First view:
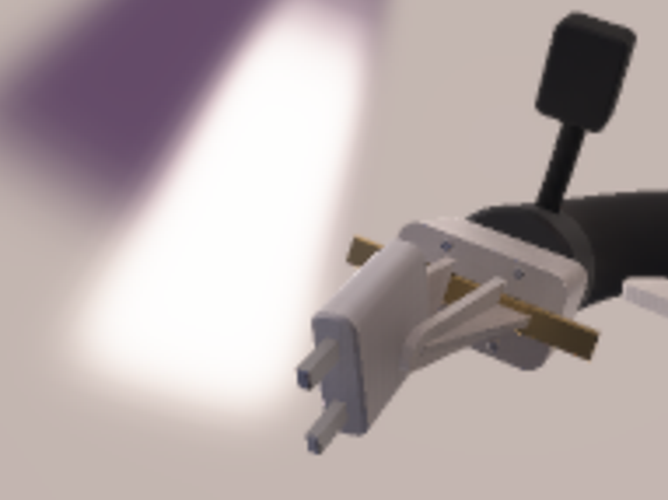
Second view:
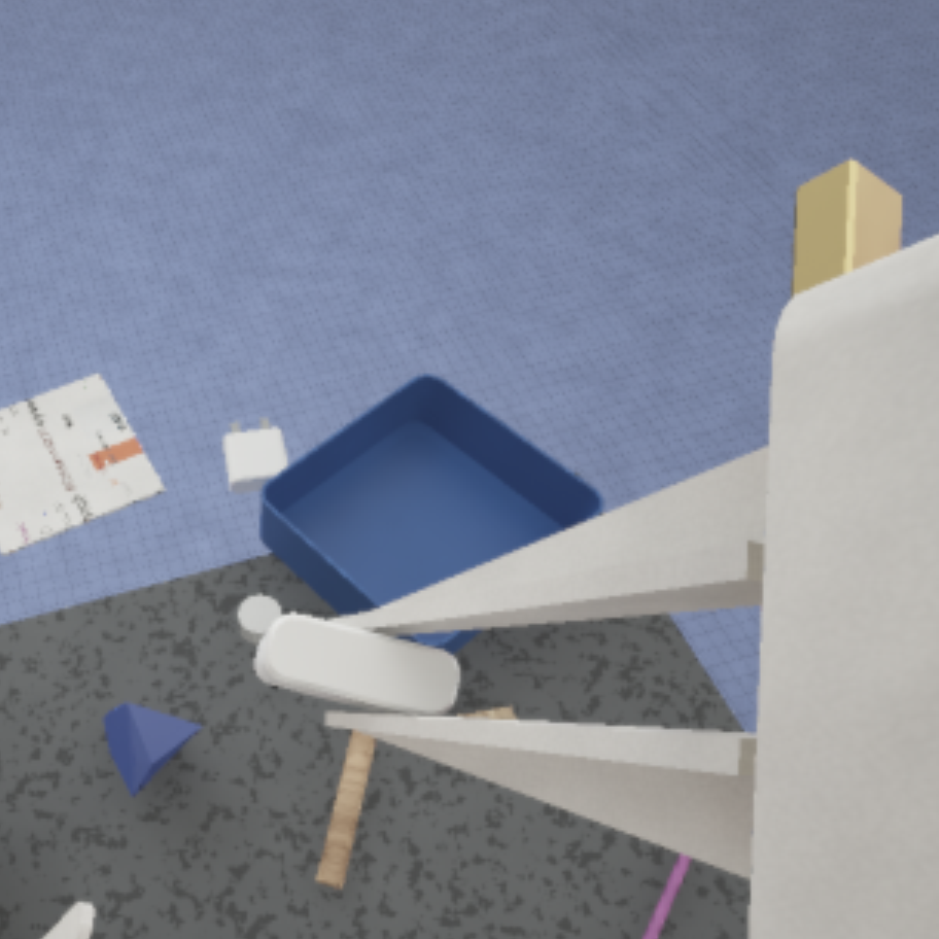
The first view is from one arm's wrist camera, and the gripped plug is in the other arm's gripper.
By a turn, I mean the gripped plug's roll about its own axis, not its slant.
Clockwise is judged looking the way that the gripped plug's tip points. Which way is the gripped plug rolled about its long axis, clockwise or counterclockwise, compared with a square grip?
Clockwise
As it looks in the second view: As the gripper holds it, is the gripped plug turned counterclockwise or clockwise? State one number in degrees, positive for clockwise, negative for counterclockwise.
12.3
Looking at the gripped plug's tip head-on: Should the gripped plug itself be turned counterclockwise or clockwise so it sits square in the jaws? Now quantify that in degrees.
Clockwise, 12.3°
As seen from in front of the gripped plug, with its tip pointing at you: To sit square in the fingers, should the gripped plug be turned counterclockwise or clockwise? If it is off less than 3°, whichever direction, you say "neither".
Clockwise
